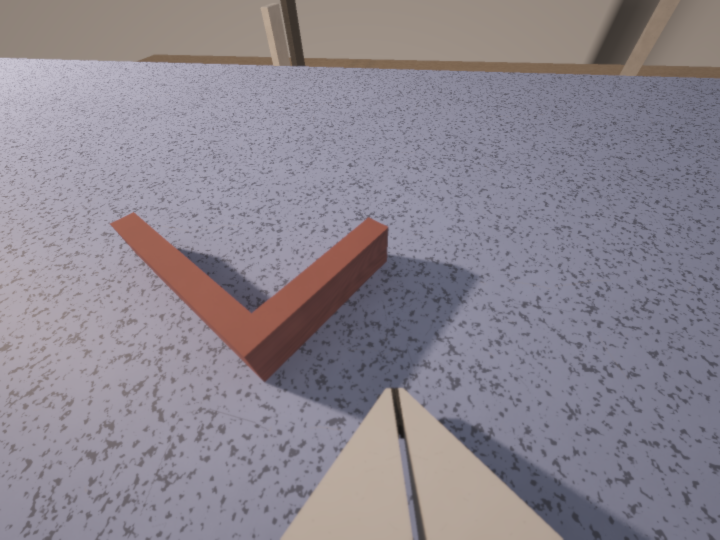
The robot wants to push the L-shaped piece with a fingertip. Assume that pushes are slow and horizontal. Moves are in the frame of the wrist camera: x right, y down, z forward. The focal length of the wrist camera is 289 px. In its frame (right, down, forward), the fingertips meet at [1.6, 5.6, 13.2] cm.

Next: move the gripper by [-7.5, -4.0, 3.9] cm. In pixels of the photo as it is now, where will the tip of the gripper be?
[259, 297]

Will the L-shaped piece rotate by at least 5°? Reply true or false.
false

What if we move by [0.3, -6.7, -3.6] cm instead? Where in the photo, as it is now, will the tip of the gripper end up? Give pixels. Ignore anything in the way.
[415, 238]

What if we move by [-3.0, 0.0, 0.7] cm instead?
[330, 387]
